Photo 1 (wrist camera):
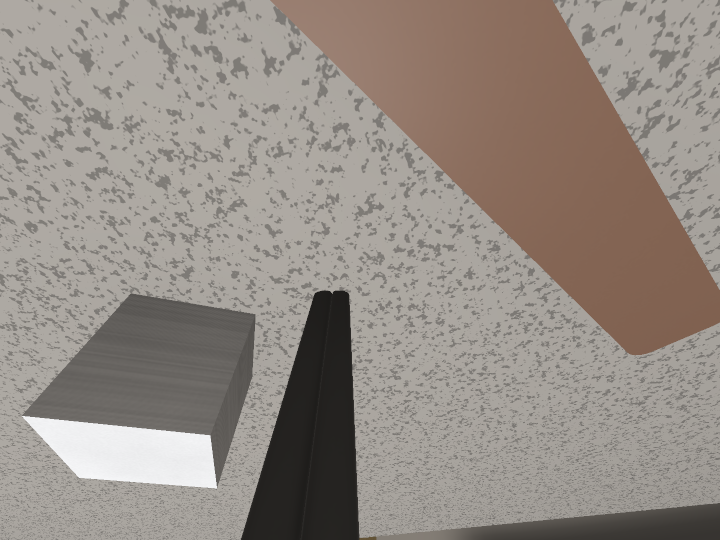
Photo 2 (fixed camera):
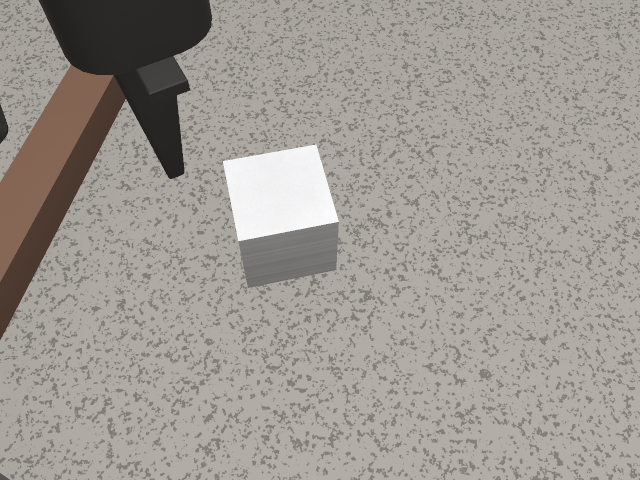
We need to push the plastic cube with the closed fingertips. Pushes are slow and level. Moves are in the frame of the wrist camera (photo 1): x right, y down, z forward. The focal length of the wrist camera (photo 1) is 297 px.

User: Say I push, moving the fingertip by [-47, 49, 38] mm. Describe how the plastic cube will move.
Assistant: It slides, and turns clockwise by about 15° (seen from above).

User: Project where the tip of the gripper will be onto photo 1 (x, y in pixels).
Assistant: [236, 397]
